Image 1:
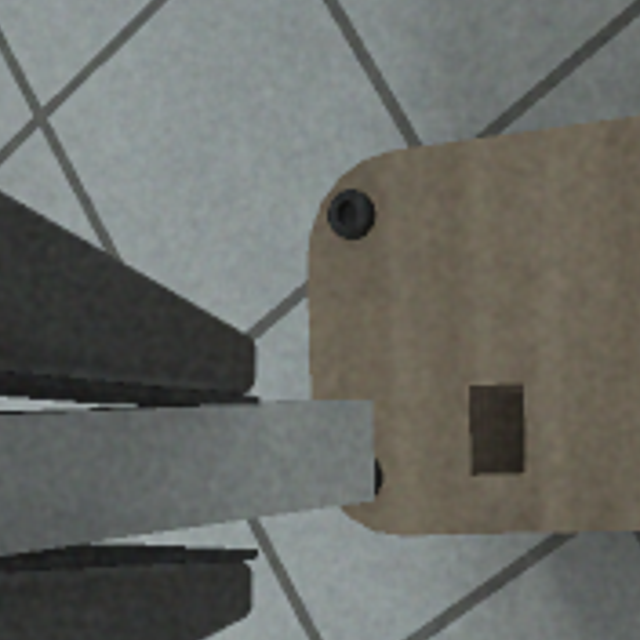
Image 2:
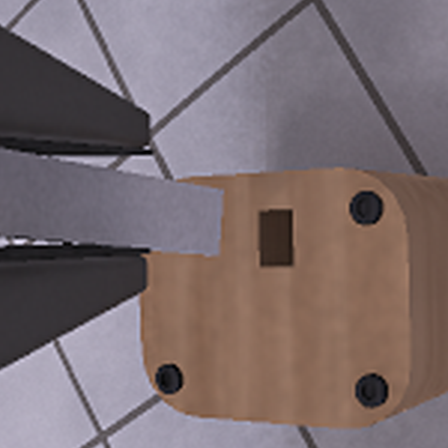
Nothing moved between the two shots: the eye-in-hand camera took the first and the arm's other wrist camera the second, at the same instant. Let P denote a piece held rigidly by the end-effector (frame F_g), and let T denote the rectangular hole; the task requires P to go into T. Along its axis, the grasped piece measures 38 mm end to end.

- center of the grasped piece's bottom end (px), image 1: (344, 449)
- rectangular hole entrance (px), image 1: (497, 429)
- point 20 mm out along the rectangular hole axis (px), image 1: (368, 418)
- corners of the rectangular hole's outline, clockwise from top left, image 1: (468, 386), (523, 382), (526, 473), (471, 475)
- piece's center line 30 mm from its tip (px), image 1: (48, 476)
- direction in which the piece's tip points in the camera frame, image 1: [0.40, -0.10, 0.91]
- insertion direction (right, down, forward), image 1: [0.40, -0.02, 0.92]
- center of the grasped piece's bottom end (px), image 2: (203, 222)
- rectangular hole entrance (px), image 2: (275, 238)
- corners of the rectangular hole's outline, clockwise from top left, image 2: (258, 210), (292, 208), (294, 267), (259, 267)
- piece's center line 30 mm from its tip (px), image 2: (23, 197)
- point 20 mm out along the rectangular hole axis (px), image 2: (190, 241)
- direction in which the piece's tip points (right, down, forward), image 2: [0.40, 0.07, 0.91]
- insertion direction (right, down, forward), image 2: [0.40, -0.02, 0.92]
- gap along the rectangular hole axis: 20.2 mm
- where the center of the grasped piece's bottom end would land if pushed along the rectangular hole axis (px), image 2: (288, 221)
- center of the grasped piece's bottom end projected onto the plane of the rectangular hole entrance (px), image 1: (476, 456)

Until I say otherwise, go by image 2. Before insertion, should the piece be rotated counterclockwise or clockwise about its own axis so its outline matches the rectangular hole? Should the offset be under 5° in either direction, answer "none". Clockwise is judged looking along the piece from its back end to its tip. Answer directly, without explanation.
none

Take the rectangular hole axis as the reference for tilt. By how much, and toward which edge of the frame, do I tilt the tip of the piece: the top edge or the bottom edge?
5° toward the top edge

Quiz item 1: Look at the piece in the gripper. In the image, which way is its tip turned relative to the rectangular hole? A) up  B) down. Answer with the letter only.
B

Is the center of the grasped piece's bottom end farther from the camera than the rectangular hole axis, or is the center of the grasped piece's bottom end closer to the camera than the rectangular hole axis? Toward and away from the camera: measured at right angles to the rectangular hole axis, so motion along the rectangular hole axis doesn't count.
closer

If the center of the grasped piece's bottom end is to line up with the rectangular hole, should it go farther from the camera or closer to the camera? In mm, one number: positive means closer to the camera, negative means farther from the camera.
-2.1

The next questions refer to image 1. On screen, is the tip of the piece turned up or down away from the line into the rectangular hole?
up
